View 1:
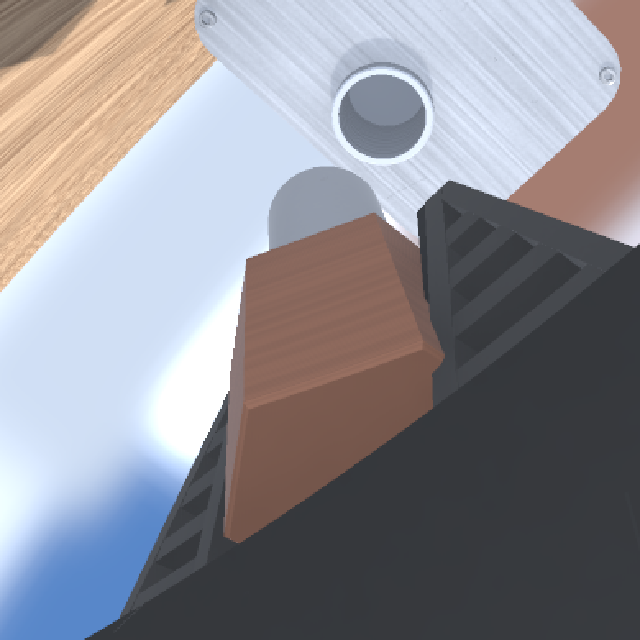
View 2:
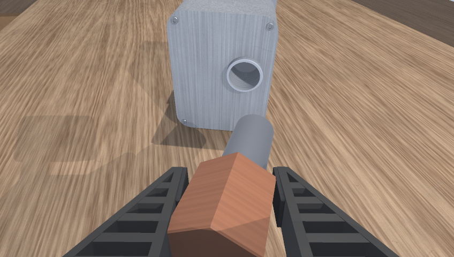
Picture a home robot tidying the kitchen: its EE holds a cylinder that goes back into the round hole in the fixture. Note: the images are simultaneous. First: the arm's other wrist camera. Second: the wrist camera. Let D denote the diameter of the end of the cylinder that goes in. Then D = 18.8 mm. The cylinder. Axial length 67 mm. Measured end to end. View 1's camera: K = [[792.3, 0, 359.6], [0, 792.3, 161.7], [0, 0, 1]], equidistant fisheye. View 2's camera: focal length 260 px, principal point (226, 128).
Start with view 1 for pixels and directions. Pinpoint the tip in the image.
(325, 220)
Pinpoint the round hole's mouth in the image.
(382, 117)
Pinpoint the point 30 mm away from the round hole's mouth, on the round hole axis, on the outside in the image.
(374, 164)
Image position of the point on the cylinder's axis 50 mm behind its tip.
(361, 388)
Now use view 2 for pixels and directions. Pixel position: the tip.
(254, 131)
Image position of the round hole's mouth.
(244, 76)
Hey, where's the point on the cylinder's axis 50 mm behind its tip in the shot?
(227, 213)
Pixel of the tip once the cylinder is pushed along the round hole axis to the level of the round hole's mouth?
(255, 81)
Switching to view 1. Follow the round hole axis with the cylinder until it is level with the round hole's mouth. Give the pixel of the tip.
(350, 131)
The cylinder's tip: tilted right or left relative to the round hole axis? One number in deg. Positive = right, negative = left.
-10
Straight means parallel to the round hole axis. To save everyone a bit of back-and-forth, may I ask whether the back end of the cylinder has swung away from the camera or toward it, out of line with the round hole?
Toward
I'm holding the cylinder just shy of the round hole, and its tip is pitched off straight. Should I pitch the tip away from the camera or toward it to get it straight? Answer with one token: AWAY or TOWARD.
TOWARD
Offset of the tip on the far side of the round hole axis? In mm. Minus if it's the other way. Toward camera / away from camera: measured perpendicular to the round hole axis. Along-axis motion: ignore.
5
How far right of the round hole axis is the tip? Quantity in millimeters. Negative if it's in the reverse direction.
-6
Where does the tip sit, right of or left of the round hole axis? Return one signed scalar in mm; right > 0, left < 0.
-6
